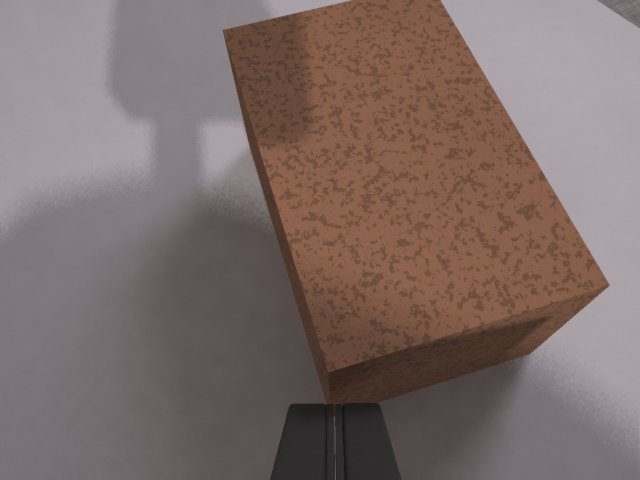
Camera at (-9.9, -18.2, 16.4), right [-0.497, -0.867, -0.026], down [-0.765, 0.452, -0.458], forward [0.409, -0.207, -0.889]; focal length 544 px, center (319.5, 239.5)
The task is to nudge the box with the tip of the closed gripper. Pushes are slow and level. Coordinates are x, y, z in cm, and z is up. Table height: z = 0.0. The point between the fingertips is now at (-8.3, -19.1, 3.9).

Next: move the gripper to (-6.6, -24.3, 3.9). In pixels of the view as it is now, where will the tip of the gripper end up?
(478, 256)

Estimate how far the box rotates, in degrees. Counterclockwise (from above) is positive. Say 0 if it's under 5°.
23
